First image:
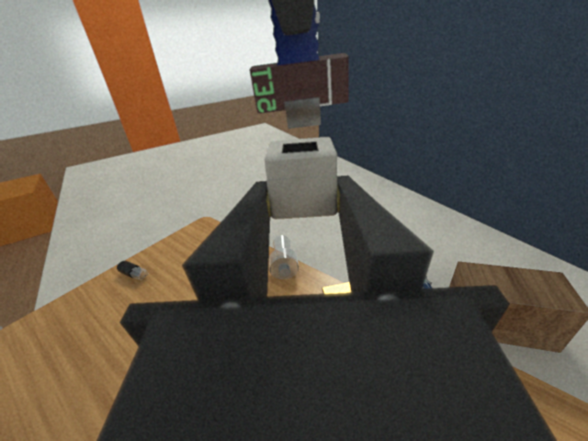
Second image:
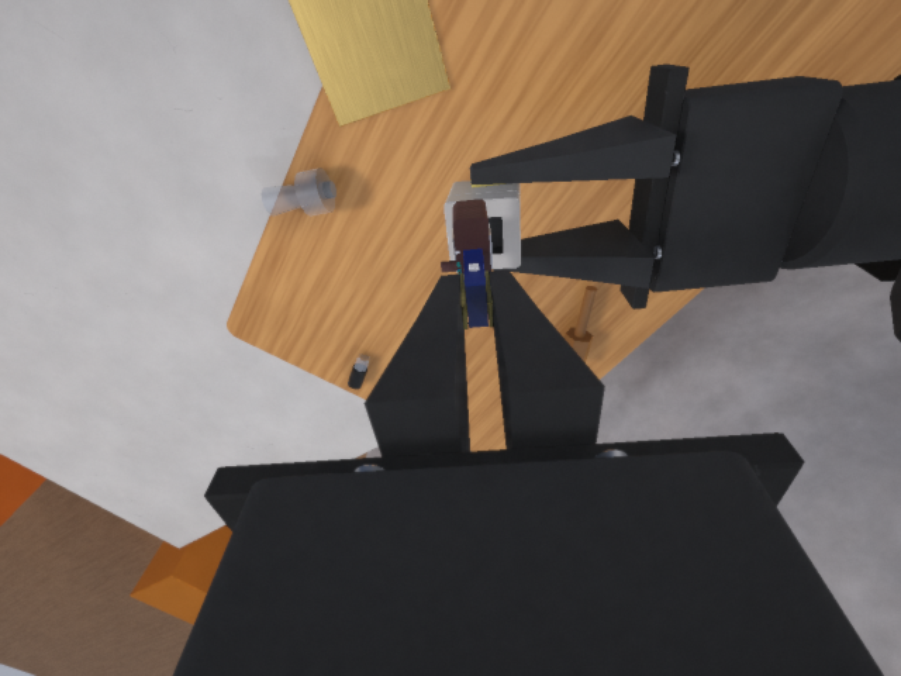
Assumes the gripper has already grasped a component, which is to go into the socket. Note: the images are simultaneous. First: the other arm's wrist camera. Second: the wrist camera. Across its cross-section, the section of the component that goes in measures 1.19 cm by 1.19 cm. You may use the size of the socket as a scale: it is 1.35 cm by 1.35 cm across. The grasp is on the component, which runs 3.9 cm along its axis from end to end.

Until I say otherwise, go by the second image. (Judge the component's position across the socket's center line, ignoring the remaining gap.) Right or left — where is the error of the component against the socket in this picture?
Left

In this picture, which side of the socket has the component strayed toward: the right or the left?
It has strayed toward the left.

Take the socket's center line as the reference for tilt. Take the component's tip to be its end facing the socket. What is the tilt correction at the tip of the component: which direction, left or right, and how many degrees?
Right, 7°

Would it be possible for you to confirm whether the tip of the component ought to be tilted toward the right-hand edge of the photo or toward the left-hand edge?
It ought to be tilted toward the right-hand edge.

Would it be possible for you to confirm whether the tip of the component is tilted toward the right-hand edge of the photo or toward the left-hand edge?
It is tilted toward the left-hand edge.

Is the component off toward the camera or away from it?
toward

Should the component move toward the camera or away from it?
away
